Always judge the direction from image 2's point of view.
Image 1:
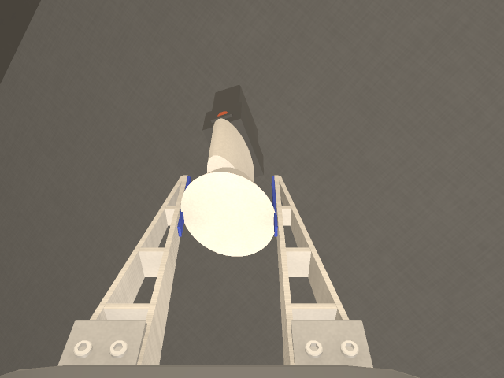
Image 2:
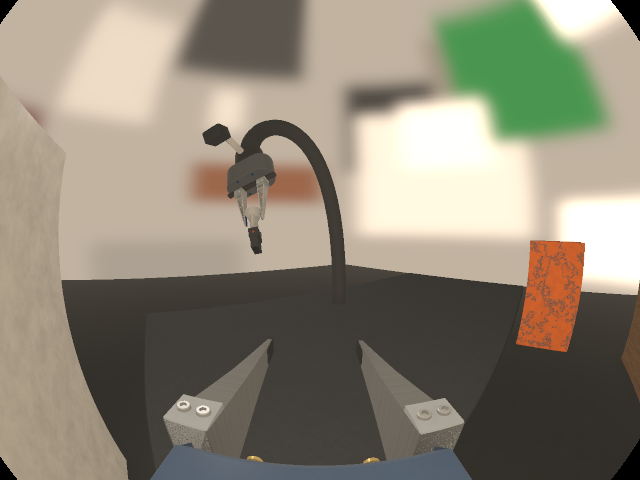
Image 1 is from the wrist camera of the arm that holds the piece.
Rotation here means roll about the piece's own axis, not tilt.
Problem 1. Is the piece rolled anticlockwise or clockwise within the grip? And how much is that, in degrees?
19° clockwise
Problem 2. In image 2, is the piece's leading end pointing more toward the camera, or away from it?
toward
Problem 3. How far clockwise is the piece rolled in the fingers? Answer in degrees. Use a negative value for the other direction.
+19
